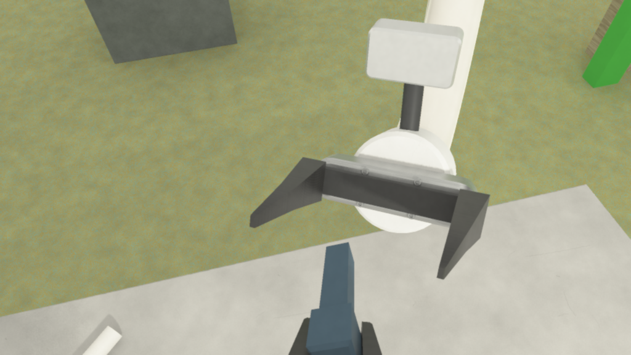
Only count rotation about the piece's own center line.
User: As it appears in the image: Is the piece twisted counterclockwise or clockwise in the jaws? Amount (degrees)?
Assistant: 17° counterclockwise
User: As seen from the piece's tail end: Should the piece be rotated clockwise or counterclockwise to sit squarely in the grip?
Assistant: clockwise
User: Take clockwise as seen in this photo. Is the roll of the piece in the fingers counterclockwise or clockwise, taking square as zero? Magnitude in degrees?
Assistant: 17° counterclockwise
